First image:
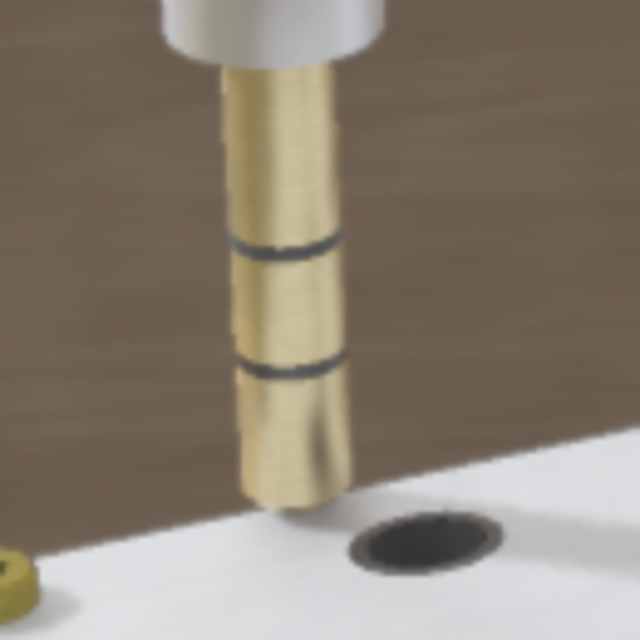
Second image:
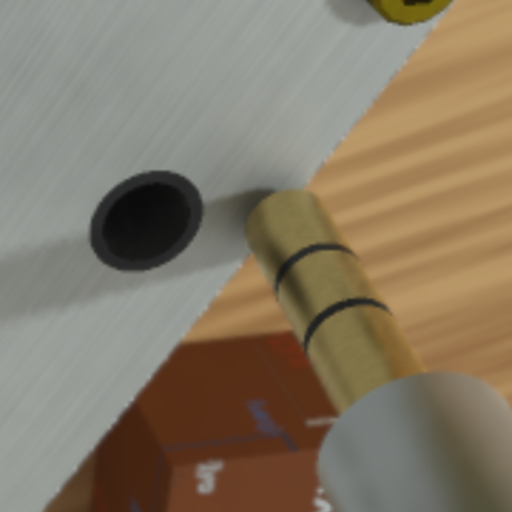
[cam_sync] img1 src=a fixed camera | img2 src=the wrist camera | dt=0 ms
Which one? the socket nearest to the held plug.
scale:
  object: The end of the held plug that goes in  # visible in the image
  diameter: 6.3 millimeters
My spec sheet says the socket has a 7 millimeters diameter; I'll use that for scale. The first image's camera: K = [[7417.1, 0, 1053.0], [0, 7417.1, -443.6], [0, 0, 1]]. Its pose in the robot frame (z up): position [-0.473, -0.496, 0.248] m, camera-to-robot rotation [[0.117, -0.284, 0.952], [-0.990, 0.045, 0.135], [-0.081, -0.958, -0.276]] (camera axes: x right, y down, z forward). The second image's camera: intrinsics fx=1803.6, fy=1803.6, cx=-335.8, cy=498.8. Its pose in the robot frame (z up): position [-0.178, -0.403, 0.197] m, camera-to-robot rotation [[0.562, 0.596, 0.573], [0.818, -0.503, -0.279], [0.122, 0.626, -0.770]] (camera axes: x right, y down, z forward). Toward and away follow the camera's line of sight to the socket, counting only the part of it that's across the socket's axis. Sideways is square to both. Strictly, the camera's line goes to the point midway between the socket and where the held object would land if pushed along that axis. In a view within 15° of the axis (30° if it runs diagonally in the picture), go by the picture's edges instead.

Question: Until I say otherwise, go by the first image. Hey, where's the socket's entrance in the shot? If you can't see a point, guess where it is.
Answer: (426,543)
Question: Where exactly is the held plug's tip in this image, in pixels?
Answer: (298,496)
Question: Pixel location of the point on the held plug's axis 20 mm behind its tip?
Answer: (283,184)
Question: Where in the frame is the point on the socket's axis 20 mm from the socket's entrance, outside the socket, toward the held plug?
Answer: (389,217)
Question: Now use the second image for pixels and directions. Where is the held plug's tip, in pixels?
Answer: (282,218)
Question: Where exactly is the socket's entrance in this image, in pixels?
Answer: (146,222)
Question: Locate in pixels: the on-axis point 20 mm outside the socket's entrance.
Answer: (240,368)
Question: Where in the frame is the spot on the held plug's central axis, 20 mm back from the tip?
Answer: (364,363)
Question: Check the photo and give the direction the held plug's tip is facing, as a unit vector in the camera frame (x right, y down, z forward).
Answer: [-0.02, -0.63, 0.78]
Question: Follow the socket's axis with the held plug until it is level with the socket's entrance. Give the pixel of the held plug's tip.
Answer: (280,216)
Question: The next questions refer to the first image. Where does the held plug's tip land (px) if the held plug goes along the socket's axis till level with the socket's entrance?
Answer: (298,502)
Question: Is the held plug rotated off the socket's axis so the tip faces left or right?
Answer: Left
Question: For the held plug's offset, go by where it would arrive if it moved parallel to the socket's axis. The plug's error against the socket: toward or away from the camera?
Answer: Away
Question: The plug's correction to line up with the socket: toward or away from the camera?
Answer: Toward
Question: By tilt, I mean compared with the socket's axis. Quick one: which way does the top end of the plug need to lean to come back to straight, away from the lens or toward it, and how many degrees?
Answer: Away from the lens, 5°
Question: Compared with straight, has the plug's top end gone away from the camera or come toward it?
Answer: Toward
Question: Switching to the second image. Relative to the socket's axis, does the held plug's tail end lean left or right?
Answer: Left
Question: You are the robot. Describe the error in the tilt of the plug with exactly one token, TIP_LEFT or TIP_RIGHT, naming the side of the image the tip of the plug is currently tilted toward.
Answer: TIP_RIGHT
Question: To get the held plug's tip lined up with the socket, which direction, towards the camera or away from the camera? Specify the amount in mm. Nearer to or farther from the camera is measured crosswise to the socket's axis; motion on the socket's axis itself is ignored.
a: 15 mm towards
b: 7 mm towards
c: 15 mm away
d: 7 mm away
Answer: b
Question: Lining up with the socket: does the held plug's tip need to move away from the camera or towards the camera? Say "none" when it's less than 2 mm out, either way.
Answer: Towards
